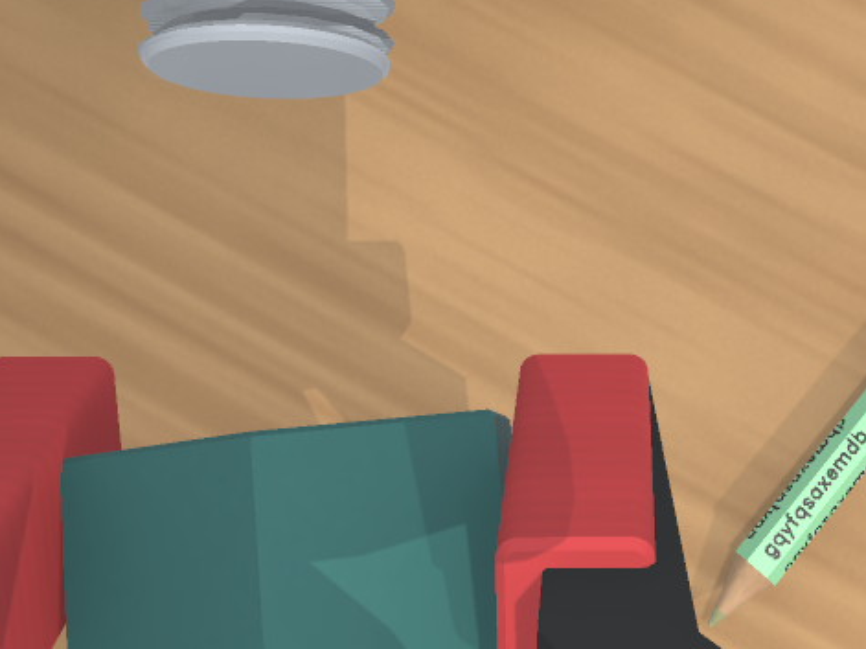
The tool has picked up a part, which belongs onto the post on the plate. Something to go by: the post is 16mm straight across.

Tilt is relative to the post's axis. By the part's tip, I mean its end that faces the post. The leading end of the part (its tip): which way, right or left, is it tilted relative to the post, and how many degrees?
Left, 6°
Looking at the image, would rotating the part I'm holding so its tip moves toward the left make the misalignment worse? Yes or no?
Yes
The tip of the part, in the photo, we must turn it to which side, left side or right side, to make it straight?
right
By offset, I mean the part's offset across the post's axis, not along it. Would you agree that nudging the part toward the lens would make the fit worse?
No
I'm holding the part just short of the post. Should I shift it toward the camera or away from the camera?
I should shift it toward the camera.
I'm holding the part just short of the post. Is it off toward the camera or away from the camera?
It's off away from the camera.
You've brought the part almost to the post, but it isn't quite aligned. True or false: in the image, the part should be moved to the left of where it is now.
True
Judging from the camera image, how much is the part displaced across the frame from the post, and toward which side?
3.2 mm toward the right
